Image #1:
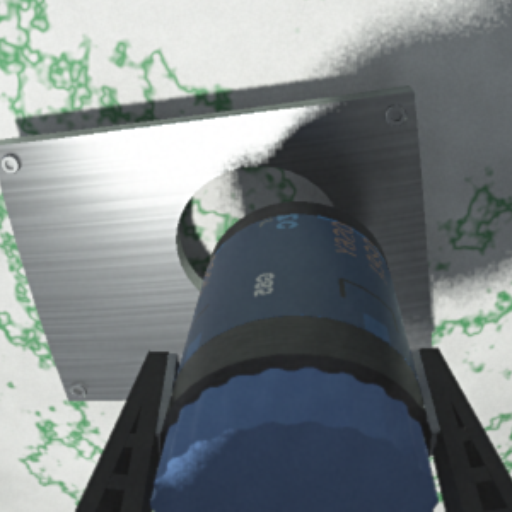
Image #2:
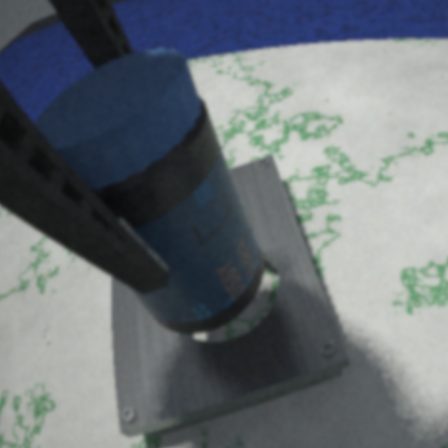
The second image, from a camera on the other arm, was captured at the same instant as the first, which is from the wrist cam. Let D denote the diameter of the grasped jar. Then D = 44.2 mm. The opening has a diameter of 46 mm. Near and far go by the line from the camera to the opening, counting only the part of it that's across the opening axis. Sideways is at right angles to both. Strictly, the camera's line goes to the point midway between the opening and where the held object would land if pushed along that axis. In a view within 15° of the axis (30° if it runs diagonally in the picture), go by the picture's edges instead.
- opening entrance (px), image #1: (259, 244)
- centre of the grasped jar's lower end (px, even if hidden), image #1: (297, 280)
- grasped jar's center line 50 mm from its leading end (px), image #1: (296, 413)
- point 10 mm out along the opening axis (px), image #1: (258, 261)
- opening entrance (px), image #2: (222, 289)
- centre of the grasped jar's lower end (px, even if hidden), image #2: (205, 280)
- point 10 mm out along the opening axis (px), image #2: (214, 274)
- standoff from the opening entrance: 20.3 mm
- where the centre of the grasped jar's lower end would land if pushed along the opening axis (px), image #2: (224, 310)
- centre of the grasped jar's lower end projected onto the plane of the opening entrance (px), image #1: (295, 244)
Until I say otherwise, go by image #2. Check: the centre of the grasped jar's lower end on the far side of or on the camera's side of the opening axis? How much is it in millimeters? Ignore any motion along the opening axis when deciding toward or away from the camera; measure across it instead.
camera's side, 9.0 mm
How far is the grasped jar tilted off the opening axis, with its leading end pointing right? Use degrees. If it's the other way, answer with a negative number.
-1
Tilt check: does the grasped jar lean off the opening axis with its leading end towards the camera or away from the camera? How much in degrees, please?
towards, 1°
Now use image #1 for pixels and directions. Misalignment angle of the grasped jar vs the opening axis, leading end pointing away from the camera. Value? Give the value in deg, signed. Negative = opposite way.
0
